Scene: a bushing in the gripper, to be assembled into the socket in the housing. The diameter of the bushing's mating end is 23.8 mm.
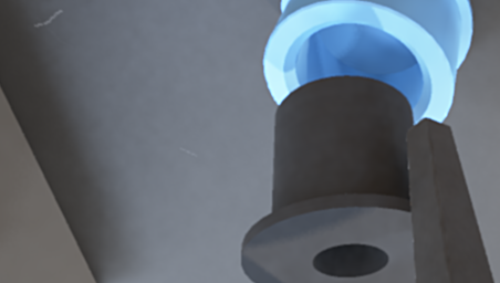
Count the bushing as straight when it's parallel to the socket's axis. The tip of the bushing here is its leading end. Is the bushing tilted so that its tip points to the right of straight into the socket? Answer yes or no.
no
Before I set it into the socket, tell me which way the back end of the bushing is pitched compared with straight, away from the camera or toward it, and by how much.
Away from the camera by 7°
